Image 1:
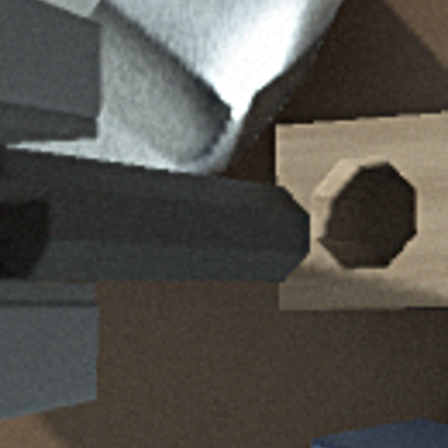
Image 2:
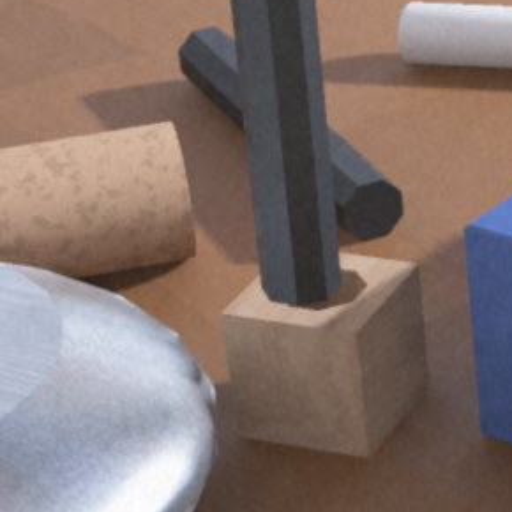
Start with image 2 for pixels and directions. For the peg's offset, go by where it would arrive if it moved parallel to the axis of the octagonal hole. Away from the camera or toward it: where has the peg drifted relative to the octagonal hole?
Toward it
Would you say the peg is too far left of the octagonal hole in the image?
Yes
